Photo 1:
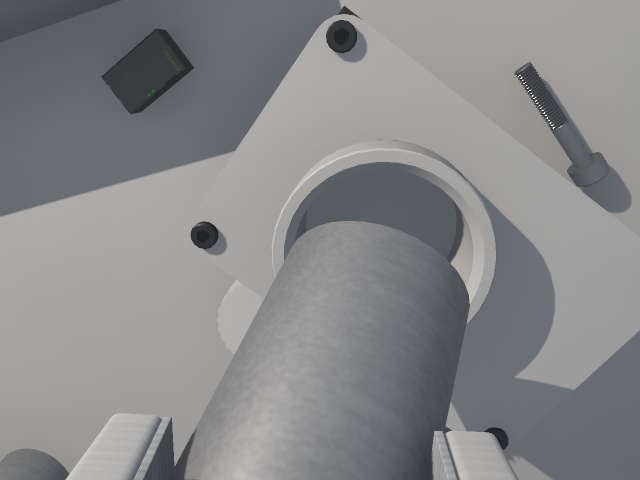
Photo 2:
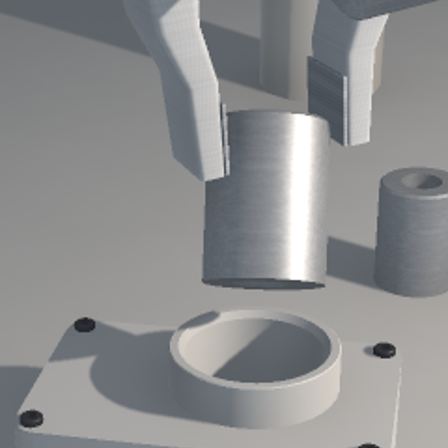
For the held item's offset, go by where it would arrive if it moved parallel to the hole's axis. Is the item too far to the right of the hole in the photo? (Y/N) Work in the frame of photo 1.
N

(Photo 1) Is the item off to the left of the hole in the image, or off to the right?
It's off to the left.

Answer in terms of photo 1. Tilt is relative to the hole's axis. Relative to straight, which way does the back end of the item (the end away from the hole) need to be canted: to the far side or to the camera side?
Camera side

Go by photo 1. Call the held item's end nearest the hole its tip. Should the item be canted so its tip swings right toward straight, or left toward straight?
Left

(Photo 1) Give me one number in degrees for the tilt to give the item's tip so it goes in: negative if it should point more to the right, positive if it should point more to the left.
+17°

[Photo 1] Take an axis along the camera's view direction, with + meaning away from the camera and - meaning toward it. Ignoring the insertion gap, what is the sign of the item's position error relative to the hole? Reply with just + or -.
-

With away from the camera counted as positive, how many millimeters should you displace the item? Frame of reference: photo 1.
1.5 mm

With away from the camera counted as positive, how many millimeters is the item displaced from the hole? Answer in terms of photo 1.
-1.5 mm
